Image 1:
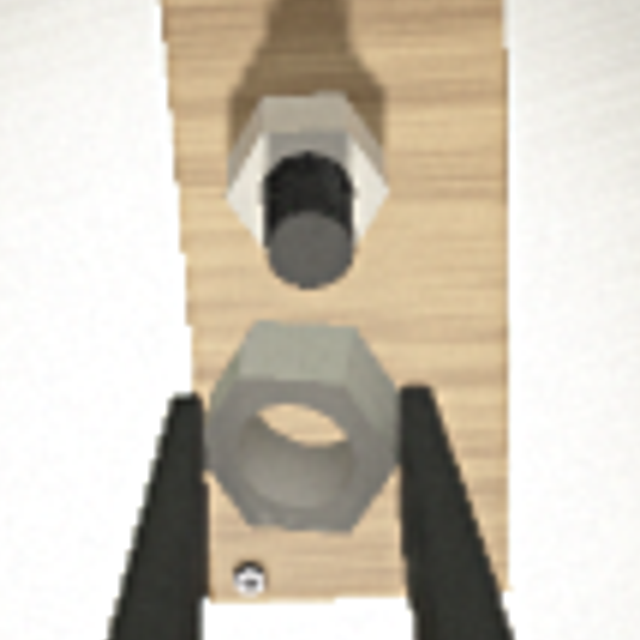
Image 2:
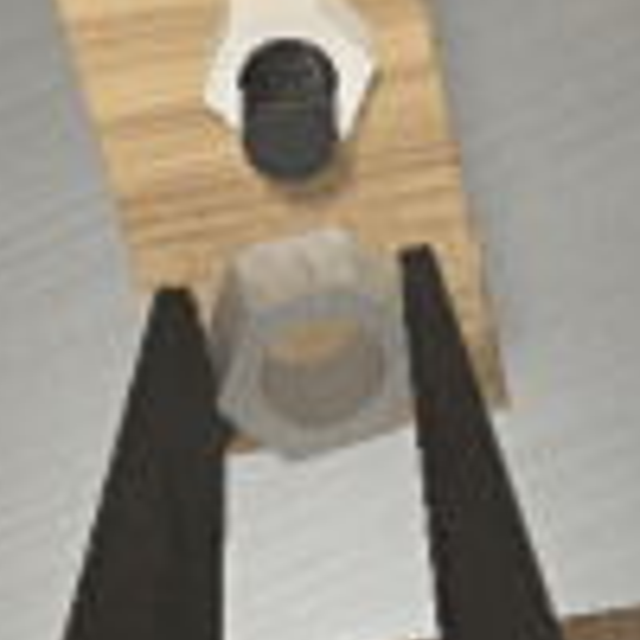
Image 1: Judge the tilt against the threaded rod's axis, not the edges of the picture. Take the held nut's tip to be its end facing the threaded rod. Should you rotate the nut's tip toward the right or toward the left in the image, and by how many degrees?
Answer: Toward the left, 10°
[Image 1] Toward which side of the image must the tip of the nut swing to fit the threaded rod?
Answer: Left
